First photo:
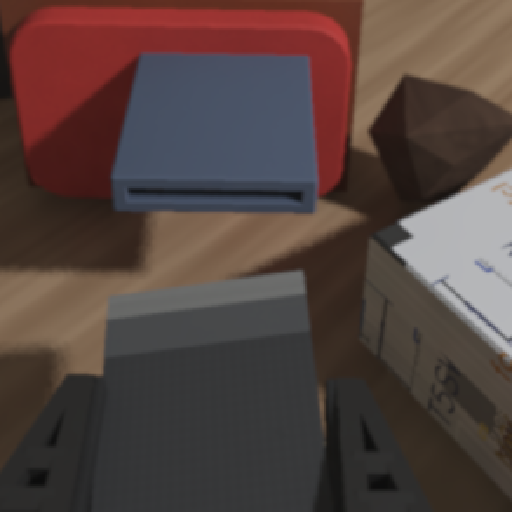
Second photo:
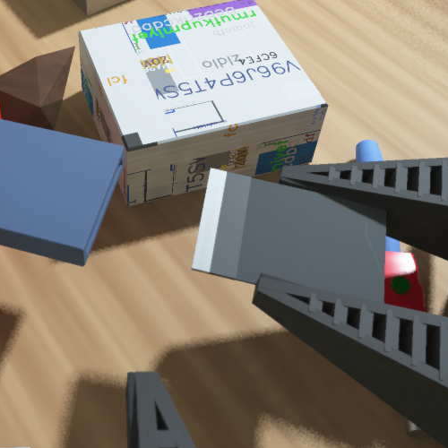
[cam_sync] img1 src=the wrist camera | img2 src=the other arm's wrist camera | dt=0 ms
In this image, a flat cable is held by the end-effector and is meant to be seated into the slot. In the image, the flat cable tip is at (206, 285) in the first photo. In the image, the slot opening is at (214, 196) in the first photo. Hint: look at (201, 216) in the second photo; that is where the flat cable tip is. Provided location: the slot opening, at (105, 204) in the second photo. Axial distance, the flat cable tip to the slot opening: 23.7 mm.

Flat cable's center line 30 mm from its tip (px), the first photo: (210, 498)
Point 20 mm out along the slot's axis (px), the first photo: (207, 286)
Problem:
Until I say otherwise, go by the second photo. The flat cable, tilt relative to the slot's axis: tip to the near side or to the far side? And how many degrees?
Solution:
Near side, 7°
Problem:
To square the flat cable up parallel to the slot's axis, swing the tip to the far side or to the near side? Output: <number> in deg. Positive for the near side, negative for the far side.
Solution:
-7
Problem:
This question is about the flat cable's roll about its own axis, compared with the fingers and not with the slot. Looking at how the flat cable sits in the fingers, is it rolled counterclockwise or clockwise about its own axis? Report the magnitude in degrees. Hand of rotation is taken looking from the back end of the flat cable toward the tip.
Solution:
Counterclockwise, 8°
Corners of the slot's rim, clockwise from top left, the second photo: (121, 158), (121, 165), (87, 253), (86, 247)
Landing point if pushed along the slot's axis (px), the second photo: (105, 194)
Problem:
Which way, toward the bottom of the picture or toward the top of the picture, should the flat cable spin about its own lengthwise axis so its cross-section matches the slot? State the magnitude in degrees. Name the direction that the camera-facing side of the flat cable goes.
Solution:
Up, 8°
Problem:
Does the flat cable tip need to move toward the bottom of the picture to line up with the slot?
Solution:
Yes
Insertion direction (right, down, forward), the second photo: [-0.95, -0.21, 0.23]
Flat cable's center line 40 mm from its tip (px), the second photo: (373, 257)
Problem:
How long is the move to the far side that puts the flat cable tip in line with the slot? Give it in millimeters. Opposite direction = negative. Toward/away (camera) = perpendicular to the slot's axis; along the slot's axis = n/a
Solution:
3
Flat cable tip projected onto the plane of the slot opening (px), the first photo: (214, 178)
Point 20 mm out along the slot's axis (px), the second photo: (184, 223)
